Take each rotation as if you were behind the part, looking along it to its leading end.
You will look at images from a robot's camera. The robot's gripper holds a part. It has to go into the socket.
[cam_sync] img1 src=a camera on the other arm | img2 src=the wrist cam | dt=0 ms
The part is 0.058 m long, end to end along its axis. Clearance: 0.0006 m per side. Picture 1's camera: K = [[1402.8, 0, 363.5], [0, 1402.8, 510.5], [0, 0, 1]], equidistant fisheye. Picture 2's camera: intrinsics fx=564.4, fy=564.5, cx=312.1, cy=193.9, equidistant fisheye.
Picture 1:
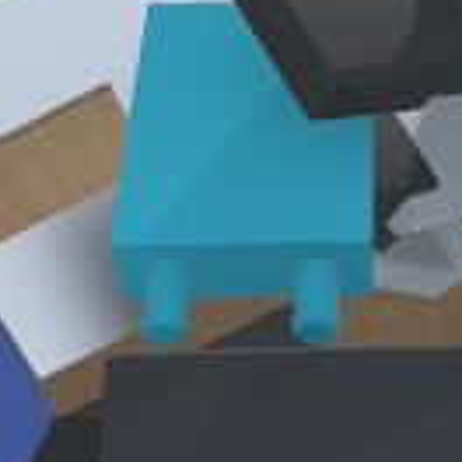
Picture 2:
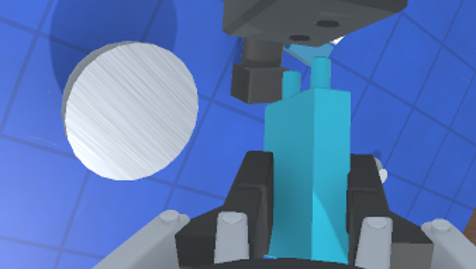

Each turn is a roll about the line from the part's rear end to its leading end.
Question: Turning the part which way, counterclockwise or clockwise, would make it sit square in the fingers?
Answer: counterclockwise
